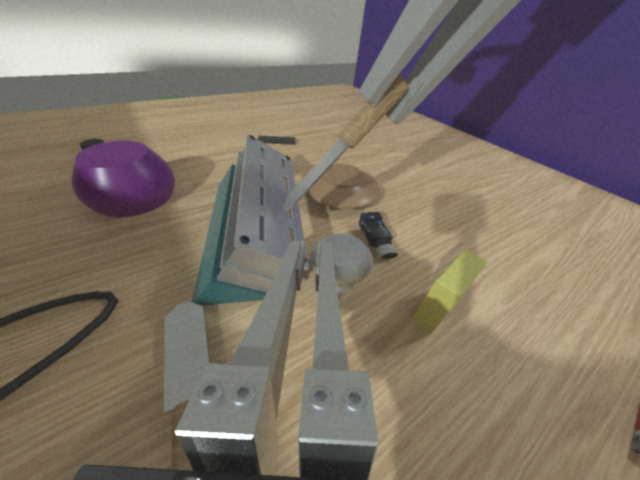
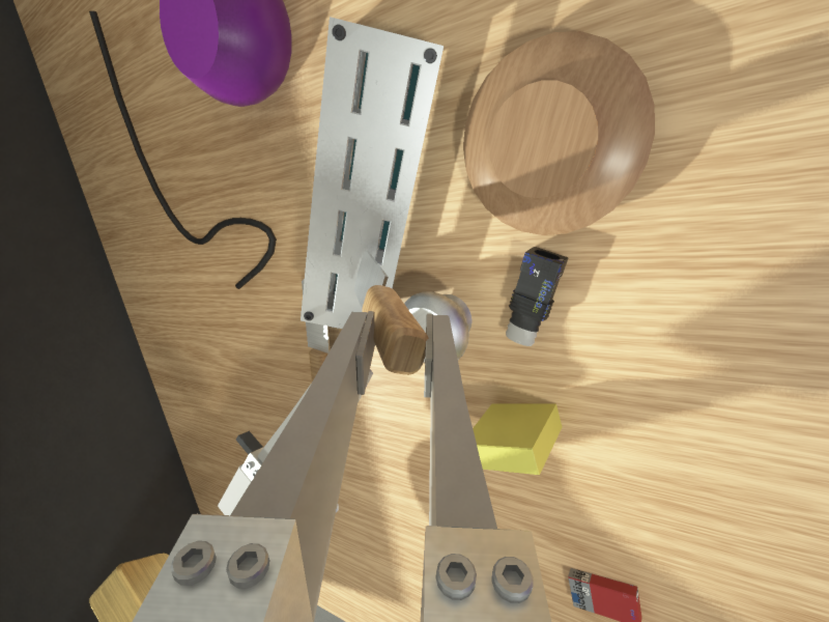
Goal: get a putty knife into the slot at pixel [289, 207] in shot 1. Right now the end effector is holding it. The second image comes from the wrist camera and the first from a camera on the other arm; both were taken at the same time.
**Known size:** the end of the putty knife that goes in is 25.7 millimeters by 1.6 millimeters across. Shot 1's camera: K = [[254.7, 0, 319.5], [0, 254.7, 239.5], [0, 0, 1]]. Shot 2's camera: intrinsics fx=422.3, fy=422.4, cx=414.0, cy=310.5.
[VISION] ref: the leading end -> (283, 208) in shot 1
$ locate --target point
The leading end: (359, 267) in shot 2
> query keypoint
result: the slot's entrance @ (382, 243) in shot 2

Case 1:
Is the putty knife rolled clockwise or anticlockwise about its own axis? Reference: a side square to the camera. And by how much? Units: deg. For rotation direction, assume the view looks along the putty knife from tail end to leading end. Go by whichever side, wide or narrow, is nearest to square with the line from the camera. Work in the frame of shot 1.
19° anticlockwise
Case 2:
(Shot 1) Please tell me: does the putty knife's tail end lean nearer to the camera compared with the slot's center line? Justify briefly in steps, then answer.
If it were straight, the putty knife would be seen about 60° from end-on
It's seen about 78° from end-on
Its tail end leans 78 - 60 = 18° further from the camera, so its leading end points nearer to the camera
Answer: no
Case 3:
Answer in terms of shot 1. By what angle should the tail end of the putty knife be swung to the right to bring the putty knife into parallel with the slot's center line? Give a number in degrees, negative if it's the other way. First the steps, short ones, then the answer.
Leading end at (283, 208)
50 mm back along its center line: (325, 162)
If it were straight, that would be at (318, 159)
The difference has a component of 7.7 px to the right
At about 1.34 px/mm, that's 7.7 / 1.34 = 5.7 mm
Its tail end leans asin(5.7 / 50) = 7° that way, so its leading end points to the left
Answer: -7
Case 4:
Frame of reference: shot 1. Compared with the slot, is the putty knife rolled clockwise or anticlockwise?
clockwise
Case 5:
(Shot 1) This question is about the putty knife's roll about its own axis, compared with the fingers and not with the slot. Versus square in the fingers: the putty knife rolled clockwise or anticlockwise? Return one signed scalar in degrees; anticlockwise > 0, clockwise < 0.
-16
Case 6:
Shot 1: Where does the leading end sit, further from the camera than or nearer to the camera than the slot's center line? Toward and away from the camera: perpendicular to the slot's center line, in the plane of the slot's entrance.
nearer
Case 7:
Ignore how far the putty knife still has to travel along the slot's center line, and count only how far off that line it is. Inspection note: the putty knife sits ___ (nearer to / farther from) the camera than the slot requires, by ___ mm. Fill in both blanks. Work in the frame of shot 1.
Nearer to, 19.3 mm
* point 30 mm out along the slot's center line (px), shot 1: (307, 182)
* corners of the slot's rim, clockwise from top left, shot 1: (286, 197), (289, 199), (292, 218), (288, 216)
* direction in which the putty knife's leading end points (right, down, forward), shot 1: [-0.69, 0.69, 0.20]
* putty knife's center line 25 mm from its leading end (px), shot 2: (365, 277)
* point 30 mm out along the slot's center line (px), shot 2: (377, 262)
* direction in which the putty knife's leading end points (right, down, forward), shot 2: [-0.25, -0.32, 0.91]
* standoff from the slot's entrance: 7.0 mm
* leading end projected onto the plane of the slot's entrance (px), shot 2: (361, 263)
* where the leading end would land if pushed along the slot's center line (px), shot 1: (279, 213)
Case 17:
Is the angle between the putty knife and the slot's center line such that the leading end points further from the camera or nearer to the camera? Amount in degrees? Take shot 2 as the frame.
15° further
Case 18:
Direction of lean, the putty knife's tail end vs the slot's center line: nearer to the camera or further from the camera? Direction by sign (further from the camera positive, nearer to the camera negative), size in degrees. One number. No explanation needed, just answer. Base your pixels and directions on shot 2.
-15
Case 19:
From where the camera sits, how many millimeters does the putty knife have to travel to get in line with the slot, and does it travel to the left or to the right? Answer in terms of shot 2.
9.1 mm, to the right
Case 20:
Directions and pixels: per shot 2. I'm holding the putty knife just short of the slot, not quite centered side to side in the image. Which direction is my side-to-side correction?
Rightward.
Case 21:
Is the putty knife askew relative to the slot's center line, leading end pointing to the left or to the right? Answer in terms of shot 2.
left
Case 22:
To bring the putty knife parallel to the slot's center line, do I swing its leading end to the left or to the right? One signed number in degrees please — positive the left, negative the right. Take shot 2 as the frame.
-12
